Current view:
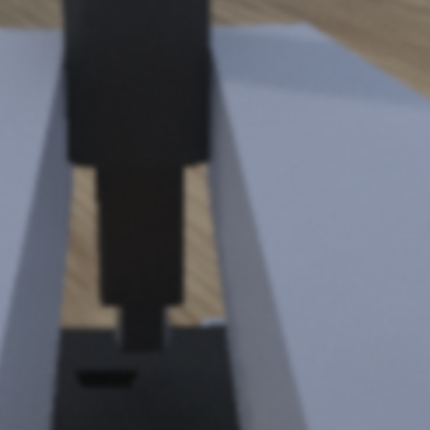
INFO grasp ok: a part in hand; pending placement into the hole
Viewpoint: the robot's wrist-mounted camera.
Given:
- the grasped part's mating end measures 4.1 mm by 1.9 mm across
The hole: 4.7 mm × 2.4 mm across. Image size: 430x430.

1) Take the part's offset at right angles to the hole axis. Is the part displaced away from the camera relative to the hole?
Yes

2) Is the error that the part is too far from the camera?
Yes

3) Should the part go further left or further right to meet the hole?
left

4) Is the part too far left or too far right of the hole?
right
